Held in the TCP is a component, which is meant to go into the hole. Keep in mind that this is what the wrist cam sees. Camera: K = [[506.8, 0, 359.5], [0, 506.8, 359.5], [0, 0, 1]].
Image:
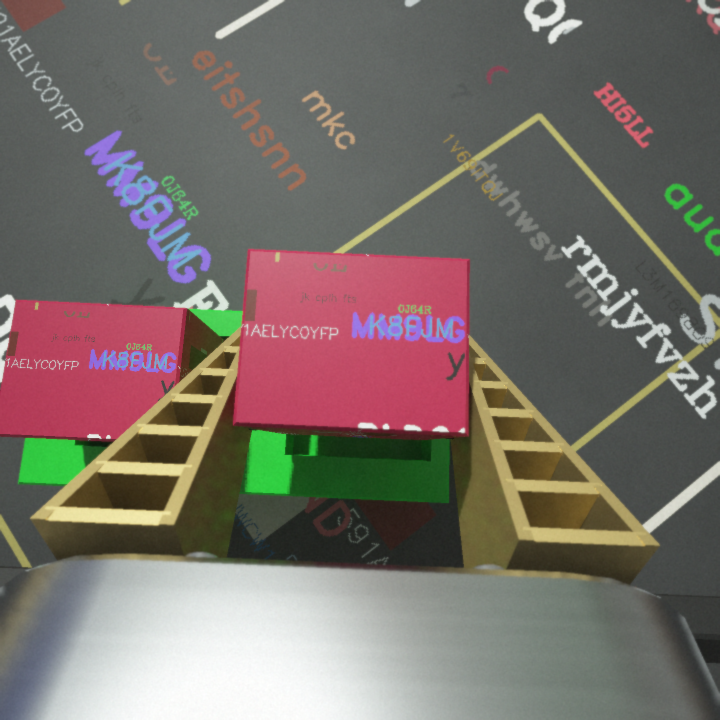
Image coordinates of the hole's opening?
(360, 399)
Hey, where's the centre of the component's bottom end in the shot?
(354, 381)
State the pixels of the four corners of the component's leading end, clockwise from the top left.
(291, 327), (422, 333), (420, 437), (284, 431)
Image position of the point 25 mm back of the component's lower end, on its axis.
(354, 368)
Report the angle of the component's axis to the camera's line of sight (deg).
7
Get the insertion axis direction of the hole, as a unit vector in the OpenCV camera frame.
[-0.02, 0.17, 0.98]
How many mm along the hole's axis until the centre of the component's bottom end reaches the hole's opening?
Unclear from nearly end-on: roughly 3 to 19 mm. A side view would settle it.
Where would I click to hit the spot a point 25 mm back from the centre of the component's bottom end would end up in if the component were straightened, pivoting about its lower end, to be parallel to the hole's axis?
(355, 367)
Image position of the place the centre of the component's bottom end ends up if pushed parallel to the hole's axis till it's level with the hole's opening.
(354, 385)
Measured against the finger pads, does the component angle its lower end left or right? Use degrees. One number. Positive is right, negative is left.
0
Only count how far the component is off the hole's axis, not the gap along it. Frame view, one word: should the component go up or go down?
down
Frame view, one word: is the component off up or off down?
up
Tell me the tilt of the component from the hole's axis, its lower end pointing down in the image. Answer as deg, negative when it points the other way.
0
